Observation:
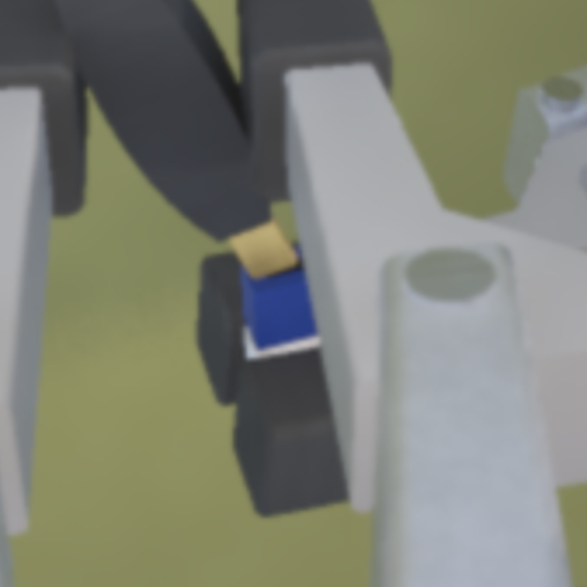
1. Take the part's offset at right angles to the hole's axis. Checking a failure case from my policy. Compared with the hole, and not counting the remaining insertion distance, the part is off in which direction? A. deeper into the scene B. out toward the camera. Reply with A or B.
B
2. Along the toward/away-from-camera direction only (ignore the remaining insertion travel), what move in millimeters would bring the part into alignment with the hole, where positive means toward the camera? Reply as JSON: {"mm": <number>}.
{"mm": -0.9}
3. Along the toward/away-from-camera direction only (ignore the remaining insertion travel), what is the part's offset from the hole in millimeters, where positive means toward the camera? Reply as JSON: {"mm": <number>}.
{"mm": 0.9}
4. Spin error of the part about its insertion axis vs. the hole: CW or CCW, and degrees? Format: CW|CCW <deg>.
CW 11.0
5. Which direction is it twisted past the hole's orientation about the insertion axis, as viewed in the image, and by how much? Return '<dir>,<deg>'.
clockwise,11.0
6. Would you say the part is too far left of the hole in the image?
Yes
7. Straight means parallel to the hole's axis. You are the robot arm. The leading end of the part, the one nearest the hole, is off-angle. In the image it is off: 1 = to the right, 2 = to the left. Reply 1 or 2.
1
